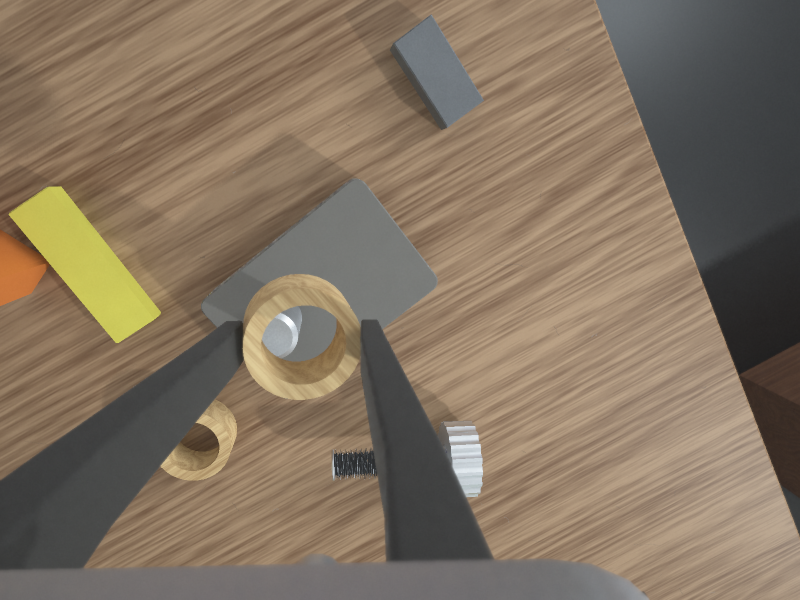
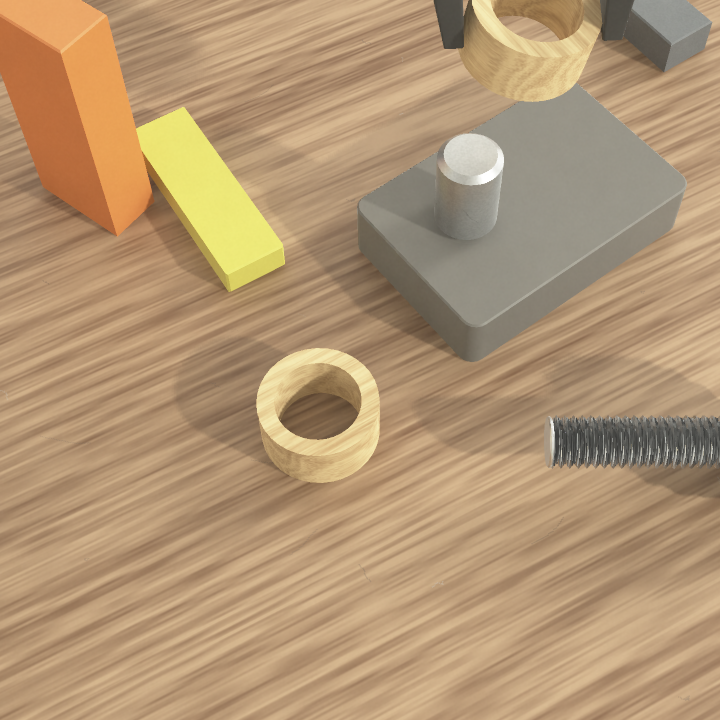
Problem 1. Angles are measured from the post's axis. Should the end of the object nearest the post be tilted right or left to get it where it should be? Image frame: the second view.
right
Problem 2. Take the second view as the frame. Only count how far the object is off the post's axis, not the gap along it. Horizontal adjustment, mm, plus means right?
-11.3 mm
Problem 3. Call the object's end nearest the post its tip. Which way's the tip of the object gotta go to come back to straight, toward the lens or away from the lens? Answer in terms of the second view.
Toward
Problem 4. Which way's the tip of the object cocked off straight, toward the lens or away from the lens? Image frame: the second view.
Away
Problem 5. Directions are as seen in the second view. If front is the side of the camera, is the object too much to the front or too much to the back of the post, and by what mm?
Too much to the back, 14.9 mm.
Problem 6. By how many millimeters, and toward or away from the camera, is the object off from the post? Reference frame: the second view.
14.9 mm away from the camera.
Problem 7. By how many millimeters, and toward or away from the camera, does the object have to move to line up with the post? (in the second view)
14.9 mm toward the camera.
